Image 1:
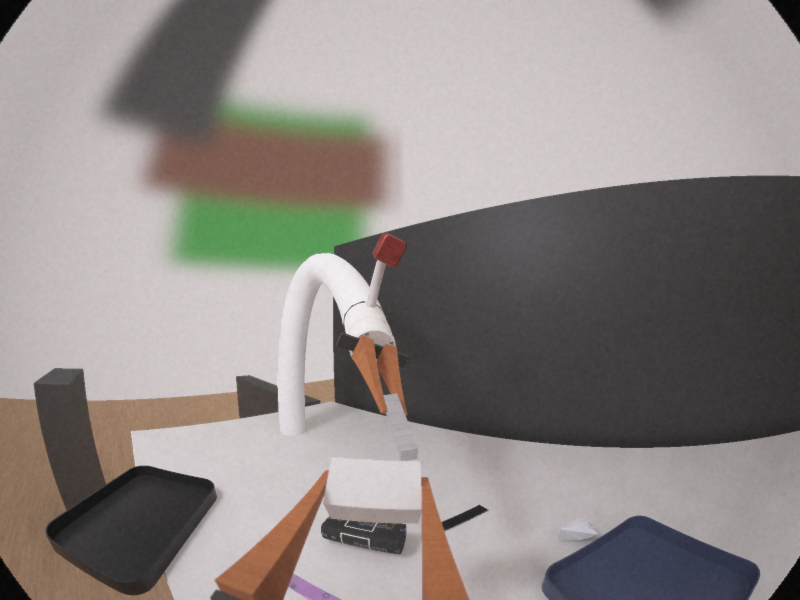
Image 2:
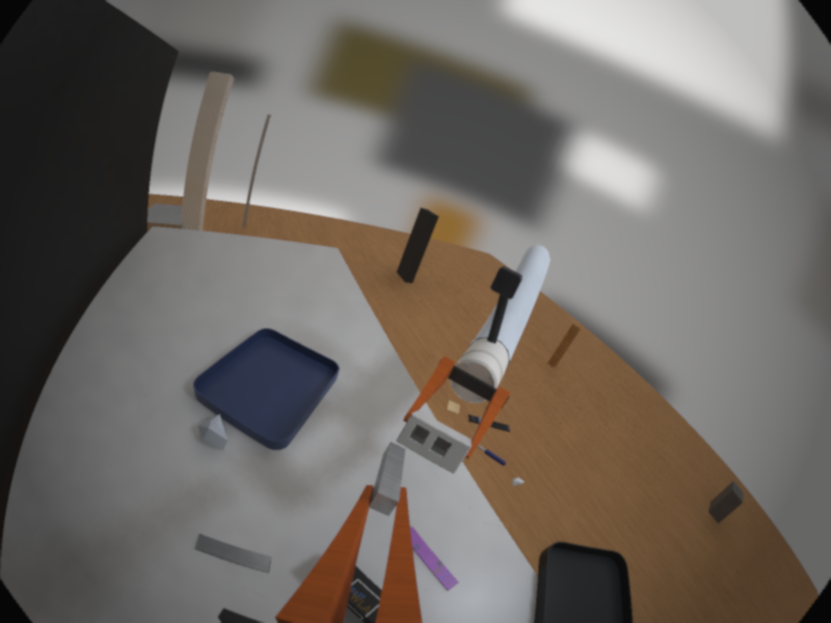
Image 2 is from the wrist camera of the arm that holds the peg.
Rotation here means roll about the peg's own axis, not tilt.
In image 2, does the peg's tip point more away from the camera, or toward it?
Away

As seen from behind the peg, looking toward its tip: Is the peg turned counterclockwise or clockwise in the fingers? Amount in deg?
26.9 degrees clockwise
